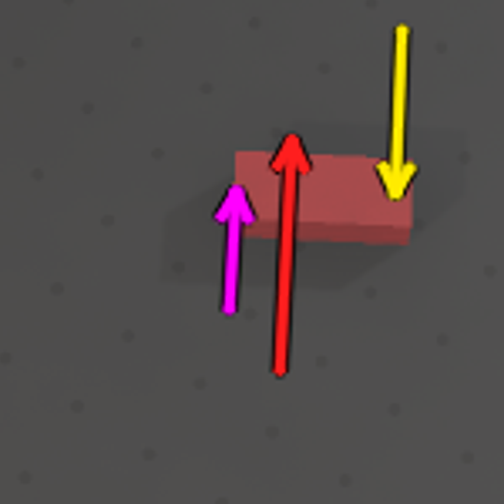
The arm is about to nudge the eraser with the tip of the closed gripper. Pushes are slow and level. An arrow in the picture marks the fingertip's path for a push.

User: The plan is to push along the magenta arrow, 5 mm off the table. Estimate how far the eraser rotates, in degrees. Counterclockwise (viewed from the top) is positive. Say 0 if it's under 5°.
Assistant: -27
